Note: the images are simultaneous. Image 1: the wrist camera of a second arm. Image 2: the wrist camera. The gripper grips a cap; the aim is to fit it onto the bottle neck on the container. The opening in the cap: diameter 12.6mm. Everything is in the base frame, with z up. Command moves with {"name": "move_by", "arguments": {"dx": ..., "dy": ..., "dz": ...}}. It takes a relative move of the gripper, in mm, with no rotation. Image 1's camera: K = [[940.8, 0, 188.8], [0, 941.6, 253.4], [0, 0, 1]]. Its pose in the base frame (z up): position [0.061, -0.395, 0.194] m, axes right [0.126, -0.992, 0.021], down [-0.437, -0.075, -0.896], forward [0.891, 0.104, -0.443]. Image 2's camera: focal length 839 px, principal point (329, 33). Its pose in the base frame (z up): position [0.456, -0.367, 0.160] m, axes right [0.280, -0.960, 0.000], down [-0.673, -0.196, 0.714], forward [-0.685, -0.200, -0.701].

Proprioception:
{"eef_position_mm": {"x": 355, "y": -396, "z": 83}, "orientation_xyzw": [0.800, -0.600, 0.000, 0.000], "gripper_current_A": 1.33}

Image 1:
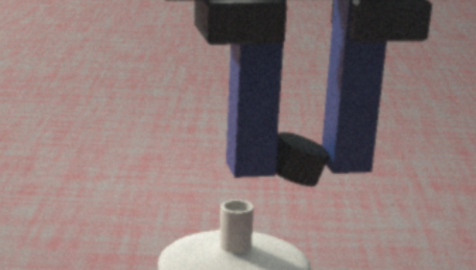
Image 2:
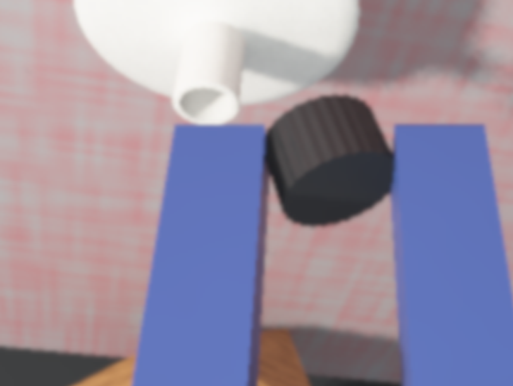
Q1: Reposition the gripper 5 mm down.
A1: {"name": "move_by", "arguments": {"dx": 0, "dy": 0, "dz": -5}}

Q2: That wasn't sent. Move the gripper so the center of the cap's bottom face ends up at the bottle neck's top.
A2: {"name": "move_by", "arguments": {"dx": -9, "dy": 17, "dz": -9}}
